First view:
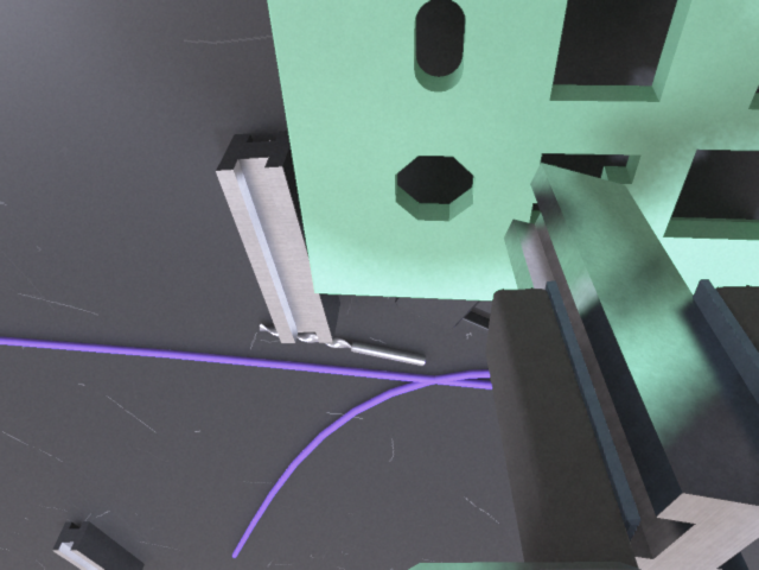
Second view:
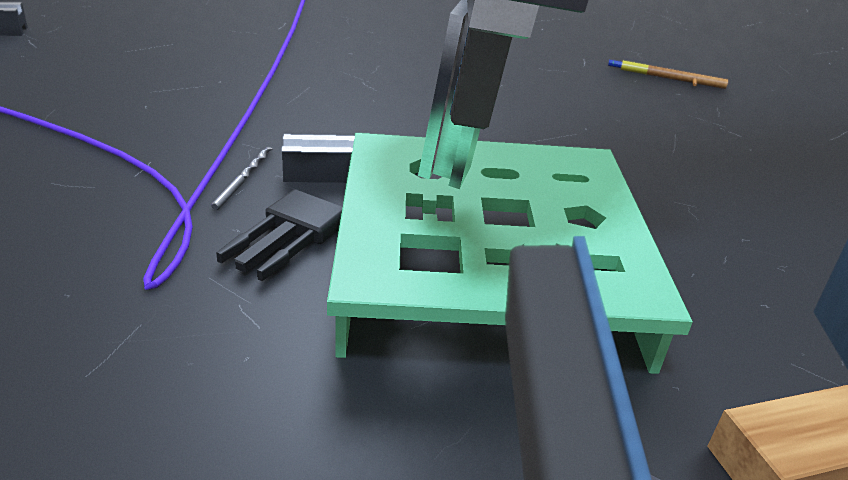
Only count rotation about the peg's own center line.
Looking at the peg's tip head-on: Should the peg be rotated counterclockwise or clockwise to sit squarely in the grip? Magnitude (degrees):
17° clockwise

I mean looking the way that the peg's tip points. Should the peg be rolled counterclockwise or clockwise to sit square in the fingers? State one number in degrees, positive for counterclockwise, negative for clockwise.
+17

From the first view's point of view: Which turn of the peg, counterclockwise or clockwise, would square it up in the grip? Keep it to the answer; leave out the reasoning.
counterclockwise

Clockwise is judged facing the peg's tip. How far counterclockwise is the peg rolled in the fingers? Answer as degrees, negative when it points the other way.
+17
